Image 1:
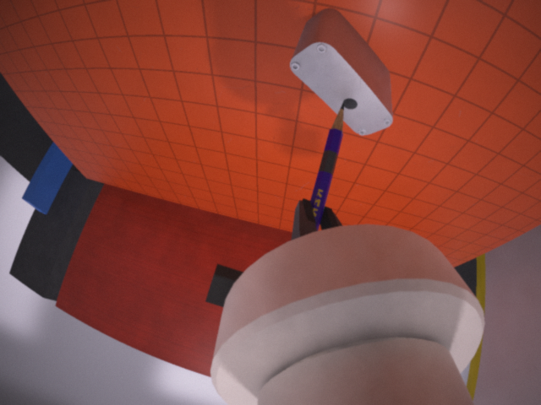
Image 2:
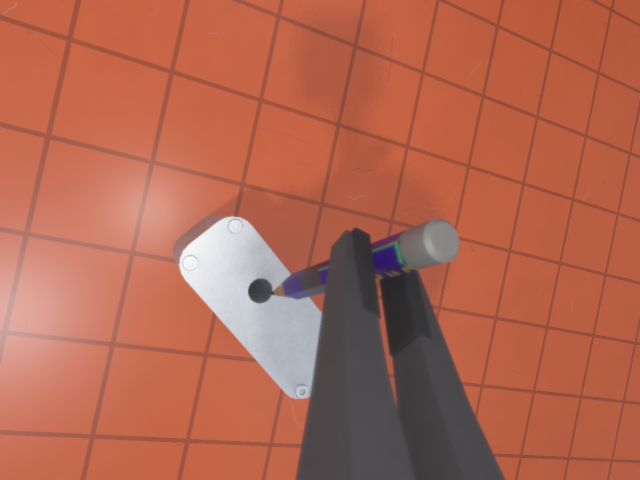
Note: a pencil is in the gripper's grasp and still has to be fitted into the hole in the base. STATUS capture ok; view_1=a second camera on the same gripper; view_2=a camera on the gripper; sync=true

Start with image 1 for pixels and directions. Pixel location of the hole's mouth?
(350, 103)
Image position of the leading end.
(343, 103)
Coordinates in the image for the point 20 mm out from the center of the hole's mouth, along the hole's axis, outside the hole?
(347, 124)
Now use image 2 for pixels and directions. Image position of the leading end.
(272, 293)
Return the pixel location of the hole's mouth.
(260, 290)
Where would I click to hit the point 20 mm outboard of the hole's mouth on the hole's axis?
(272, 299)
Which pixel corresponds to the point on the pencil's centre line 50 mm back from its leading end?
(327, 276)
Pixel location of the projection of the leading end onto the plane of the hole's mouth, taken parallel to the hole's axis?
(271, 293)
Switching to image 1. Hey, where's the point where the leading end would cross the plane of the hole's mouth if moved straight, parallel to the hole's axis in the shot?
(343, 102)
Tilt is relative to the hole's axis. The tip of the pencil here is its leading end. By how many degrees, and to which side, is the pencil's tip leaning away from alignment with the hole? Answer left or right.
5 degrees, right
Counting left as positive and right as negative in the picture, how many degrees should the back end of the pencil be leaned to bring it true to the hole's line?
-5°
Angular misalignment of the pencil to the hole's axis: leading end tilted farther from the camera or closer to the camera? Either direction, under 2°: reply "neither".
closer
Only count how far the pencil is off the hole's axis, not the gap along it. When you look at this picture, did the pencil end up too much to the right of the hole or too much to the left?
left
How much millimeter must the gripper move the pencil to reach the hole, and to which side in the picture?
5 mm to the right
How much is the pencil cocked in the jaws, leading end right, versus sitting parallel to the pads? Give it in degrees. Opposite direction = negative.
-1
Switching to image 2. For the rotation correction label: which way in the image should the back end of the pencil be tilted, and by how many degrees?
Left, 6°
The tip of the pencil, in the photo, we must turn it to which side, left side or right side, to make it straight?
right
